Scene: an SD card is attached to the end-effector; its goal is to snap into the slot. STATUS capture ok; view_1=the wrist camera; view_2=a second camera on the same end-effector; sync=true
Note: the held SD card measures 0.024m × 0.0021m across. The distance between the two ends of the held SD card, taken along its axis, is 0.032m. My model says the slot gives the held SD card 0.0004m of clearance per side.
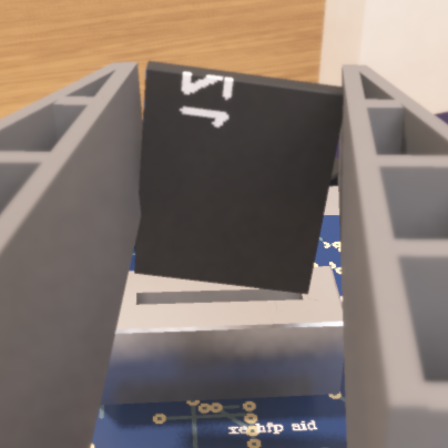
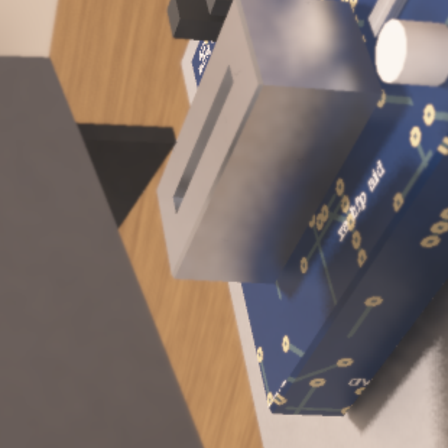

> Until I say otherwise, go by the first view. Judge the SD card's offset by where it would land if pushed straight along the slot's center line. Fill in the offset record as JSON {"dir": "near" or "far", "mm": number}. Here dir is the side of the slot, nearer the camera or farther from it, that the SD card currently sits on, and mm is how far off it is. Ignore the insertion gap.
{"dir": "near", "mm": 7}

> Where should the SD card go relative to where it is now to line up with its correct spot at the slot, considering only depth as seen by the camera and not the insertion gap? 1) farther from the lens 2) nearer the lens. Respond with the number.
1

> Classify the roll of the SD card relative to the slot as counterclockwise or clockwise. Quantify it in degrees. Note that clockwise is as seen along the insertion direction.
Clockwise, 9°

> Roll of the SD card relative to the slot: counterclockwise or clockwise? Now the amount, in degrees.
Clockwise, 9°

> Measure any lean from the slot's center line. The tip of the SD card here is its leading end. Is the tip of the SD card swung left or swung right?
It's swung left.

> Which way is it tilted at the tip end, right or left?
left

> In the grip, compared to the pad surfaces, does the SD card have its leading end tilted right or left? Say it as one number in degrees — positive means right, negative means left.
-8

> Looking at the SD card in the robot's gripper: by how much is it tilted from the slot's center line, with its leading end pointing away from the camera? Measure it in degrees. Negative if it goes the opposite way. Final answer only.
4

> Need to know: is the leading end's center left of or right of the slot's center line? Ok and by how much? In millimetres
0 mm
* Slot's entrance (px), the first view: (220, 296)
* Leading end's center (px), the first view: (222, 280)
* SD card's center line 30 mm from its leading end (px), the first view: (246, 91)
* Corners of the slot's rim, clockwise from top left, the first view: (136, 292), (300, 287), (303, 299), (136, 304)
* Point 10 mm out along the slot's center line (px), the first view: (222, 240)
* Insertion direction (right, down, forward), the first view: [-0.07, 0.87, 0.49]
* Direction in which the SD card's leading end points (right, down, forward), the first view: [-0.14, 0.82, 0.55]
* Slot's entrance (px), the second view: (201, 143)
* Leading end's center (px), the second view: (140, 189)
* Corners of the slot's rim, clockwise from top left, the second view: (229, 64), (233, 82), (176, 215), (172, 197)
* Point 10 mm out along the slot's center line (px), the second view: (120, 138)
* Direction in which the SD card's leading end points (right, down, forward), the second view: [0.97, 0.05, 0.22]
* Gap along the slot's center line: 9 mm
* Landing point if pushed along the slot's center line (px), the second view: (210, 193)
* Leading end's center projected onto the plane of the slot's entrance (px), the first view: (220, 328)

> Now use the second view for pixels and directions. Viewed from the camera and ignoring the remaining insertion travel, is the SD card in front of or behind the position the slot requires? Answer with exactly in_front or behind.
in_front
